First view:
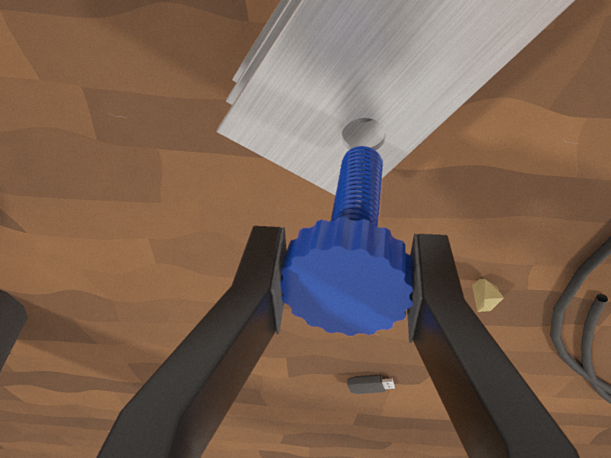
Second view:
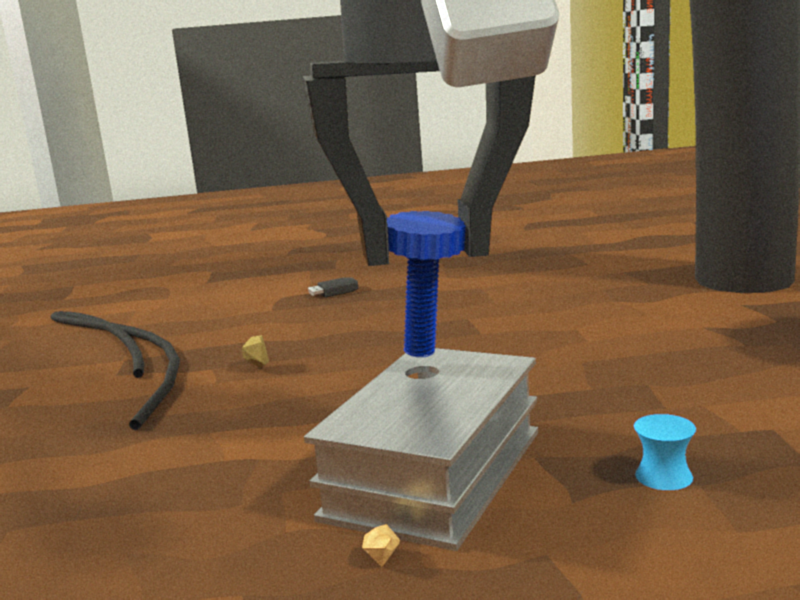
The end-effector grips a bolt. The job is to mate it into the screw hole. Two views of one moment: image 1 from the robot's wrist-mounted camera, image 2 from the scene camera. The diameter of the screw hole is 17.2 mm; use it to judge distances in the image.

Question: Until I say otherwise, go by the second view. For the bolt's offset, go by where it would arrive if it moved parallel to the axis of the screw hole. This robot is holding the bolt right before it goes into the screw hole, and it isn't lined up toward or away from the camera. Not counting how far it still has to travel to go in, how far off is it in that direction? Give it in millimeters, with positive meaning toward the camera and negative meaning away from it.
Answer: -5.3 mm

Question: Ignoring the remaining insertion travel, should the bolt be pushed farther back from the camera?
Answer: No.

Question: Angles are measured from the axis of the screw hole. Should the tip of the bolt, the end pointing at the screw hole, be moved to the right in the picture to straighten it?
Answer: Yes

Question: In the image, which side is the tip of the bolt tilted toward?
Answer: Left

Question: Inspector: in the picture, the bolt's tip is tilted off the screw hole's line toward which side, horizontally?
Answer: Left

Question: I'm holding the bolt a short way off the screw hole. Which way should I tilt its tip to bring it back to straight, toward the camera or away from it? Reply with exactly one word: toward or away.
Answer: toward

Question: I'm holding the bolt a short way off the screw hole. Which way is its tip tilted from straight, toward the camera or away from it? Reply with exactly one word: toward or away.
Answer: away

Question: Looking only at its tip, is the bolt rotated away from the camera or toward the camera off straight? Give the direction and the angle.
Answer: Away from the camera, 4.9°
